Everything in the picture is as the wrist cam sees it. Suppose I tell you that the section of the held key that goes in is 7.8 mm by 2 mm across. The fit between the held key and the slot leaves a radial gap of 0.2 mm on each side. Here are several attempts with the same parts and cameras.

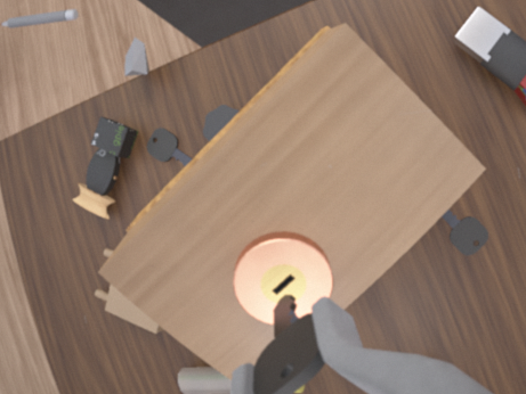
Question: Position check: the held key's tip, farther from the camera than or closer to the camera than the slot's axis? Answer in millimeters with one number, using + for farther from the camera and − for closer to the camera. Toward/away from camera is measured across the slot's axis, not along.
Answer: 0
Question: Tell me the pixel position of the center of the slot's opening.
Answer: (283, 284)

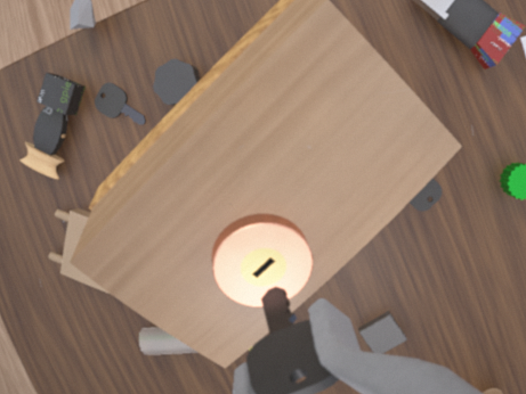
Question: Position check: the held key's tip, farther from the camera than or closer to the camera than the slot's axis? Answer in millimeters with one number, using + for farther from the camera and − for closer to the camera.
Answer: 1
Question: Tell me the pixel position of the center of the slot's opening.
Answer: (263, 267)

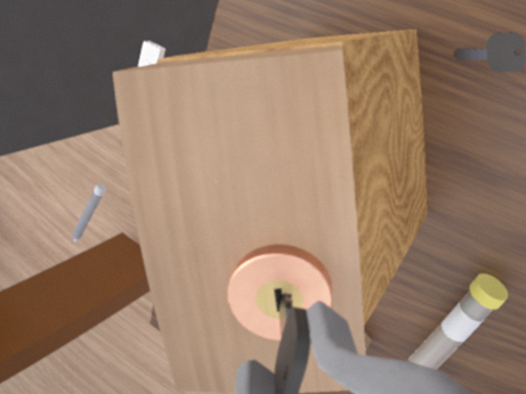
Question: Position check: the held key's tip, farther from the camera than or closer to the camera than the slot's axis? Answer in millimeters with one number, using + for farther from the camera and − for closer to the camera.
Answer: -1
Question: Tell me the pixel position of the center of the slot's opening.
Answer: (279, 300)

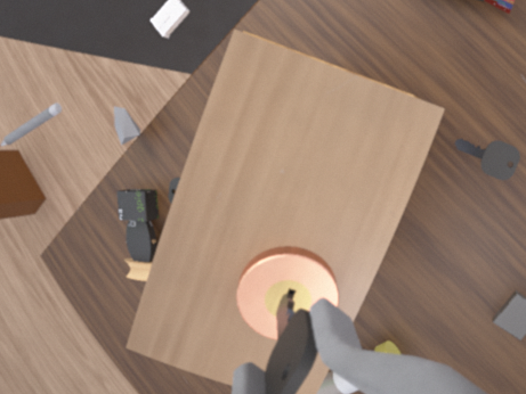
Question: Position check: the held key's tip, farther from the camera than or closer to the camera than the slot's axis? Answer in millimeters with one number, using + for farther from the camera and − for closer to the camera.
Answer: -3
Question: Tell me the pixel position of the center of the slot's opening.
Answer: (287, 300)

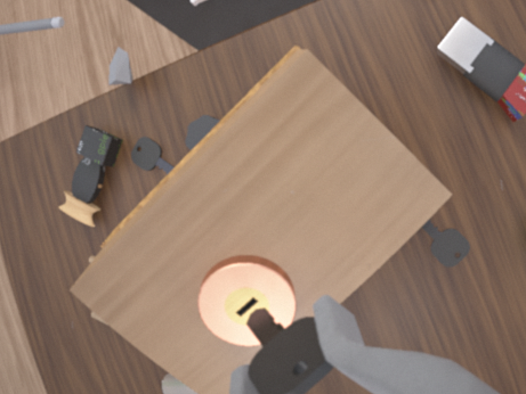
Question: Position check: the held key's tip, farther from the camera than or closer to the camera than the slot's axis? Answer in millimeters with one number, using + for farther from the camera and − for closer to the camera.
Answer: -4
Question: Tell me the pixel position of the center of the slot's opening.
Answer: (246, 307)

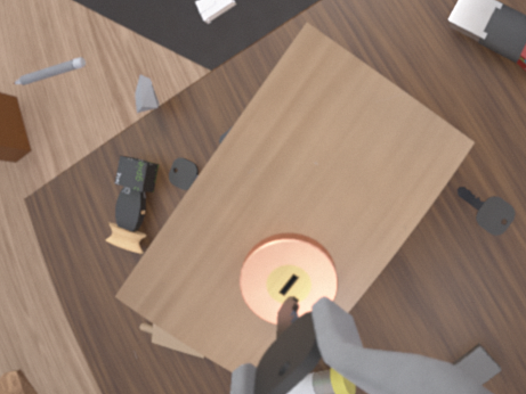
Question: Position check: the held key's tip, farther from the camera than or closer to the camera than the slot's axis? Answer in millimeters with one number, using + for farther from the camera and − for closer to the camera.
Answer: 0
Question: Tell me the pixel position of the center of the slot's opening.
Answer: (288, 284)

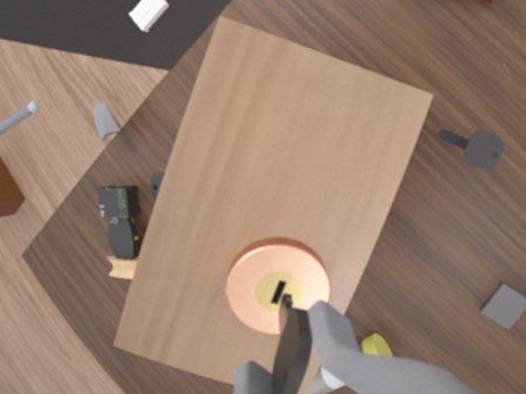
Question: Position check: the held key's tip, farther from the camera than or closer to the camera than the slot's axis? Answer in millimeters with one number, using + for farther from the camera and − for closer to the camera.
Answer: 1
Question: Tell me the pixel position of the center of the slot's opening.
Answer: (278, 292)

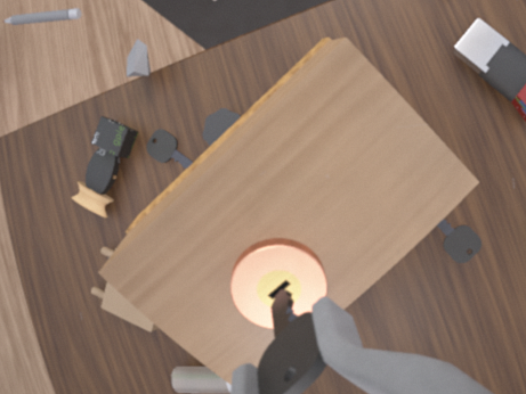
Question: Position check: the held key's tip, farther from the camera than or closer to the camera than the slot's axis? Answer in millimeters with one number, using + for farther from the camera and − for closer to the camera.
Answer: -5
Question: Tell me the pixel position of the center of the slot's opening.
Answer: (279, 289)
